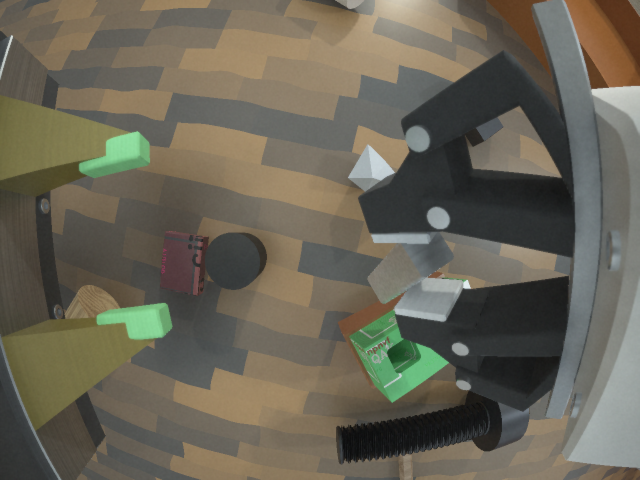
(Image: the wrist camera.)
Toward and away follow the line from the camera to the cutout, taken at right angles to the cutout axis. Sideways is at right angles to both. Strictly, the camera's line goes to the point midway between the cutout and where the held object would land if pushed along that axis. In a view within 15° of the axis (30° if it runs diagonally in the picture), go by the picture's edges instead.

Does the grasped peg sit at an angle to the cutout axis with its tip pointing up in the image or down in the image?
down
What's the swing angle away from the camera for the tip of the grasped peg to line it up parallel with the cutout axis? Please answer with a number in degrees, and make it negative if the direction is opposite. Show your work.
Tip at [387, 283]
30 mm back along its center line: [423, 253]
If it were straight, that would be at [438, 293]
The difference has a component of 26.0 px closer to the camera
At about 3.53 px/mm, that's 26.0 / 3.53 = 7.4 mm
Its back end leans asin(7.4 / 30) = 14° that way, so its tip points farther from the camera
So: -14
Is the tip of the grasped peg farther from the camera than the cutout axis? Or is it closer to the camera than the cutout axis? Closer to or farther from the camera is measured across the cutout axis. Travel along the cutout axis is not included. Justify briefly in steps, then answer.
Tip at [387, 283], cutout at [404, 355]
Gap along the axis ≈ 3.5 mm
Pushed straight in, it lands at [383, 282]
Its miss has a component of 49.7 px closer to the camera
Scale that way ≈ 2.48 px/mm
Offset = 49.7 / 2.48 = 20.0 mm
So: closer
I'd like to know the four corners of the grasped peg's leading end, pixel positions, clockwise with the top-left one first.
[365, 277], [391, 263], [408, 289], [382, 305]
